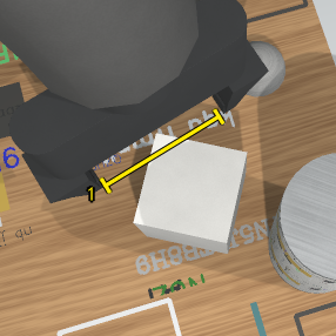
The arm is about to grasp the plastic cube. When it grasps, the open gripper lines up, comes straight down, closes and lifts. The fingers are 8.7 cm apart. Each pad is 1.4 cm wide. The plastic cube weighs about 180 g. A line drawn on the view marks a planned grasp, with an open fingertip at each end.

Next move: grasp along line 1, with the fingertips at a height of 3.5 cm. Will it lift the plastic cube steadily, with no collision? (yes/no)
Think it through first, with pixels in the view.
Open fingertips: (105, 185) and (218, 116)
Way in: clear.
The fingers overlap it by 2.3 cm from their tips.
They meet a corner or a slope.
That's too steep for friction to hold.
Answer: no
